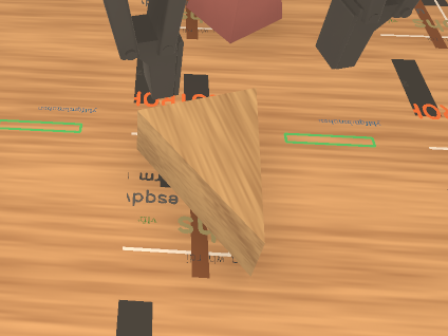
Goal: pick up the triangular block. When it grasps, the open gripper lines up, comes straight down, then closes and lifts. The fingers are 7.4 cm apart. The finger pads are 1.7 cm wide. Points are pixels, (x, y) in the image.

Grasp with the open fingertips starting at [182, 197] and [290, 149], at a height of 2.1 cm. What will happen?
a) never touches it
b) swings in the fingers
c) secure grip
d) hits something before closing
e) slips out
c
